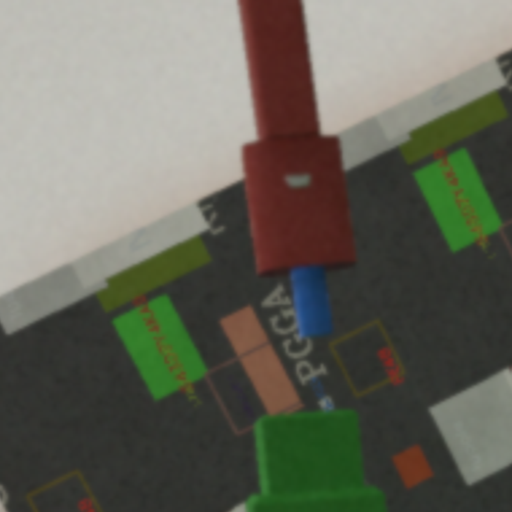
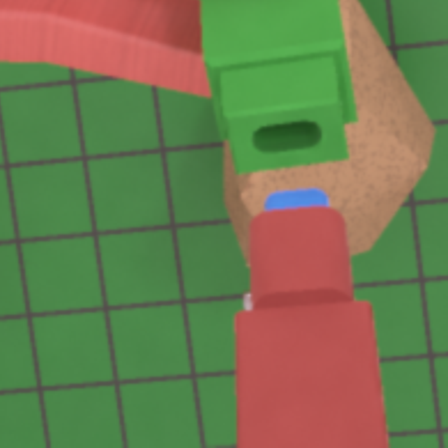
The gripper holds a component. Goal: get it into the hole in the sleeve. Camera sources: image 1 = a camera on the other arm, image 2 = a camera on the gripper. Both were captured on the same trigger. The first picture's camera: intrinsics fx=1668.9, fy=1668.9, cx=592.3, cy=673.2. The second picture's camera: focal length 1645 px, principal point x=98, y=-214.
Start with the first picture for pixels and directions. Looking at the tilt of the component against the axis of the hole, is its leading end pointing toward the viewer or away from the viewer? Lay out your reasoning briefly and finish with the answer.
Leading end at x=316, y=335
20 mm back along its center line: x=283, y=102
If it were straight, that would be at x=293, y=103
The difference has a component of 1.5 px toward the viewer
At about 2.49 px/mm, that's 1.5 / 2.49 = 0.6 mm
Its rear end leans asin(0.6 / 20) = 2° that way, so its leading end points away from the viewer
=> Away
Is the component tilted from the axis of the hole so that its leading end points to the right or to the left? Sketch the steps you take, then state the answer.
Leading end at x=316, y=335
20 mm back along its center line: x=283, y=102
If it were straight, that would be at x=293, y=103
The difference has a component of 10.0 px to the left
At about 11.62 px/mm, that's 10.0 / 11.62 = 0.9 mm
Its rear end leans asin(0.9 / 20) = 3° that way, so its leading end points to the right
=> Right
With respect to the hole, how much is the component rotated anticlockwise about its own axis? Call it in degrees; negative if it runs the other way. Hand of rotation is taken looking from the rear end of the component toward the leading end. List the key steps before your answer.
Across its leading end, its midline runs from x=300, y=337 to x=332, y=333
Matched to the hole, that would run from x=301, y=337 to x=332, y=333
So it's rolled about 2° clockwise
=> -2
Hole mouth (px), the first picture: x=303, y=414
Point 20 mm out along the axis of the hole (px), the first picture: x=280, y=184
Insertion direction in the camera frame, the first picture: [0.08, 0.99, 0.13]
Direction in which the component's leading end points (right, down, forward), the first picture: [0.11, 0.98, 0.17]
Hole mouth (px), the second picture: x=287, y=139
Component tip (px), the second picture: x=296, y=200
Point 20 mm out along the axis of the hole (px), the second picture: x=303, y=289
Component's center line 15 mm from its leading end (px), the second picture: x=304, y=314
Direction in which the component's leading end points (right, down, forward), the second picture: [0.06, -0.45, 0.89]
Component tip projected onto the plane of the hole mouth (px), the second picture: x=291, y=152
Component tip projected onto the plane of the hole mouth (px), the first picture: x=324, y=413
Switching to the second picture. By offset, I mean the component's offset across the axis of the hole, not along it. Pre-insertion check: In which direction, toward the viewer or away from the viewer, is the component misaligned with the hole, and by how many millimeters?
Away from the viewer, 1.8 mm
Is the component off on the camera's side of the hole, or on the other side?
the other side
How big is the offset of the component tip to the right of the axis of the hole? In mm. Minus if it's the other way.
0.2
